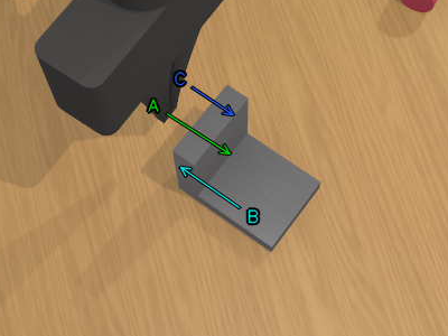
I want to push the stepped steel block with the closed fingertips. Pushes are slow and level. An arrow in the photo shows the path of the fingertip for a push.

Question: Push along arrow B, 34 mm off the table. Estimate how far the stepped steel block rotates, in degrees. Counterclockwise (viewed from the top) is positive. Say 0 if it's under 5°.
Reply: -27
